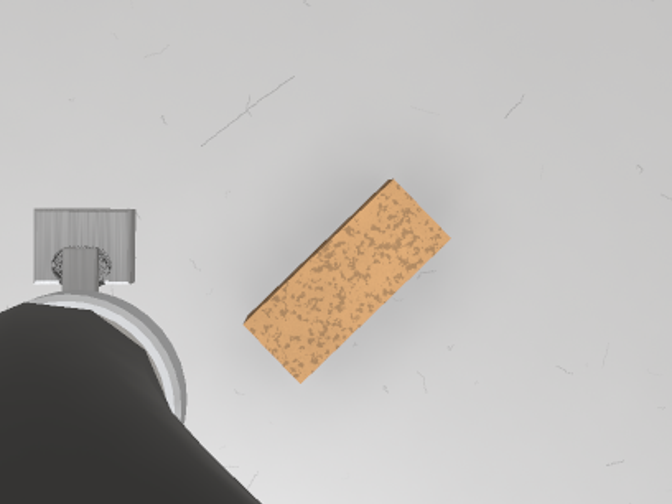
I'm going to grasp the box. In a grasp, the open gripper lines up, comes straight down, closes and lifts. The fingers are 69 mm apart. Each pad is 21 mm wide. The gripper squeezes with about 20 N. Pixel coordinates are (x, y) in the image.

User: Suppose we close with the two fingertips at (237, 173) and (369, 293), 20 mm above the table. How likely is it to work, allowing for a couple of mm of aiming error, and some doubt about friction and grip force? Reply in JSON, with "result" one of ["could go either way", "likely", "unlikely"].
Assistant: {"result": "unlikely"}
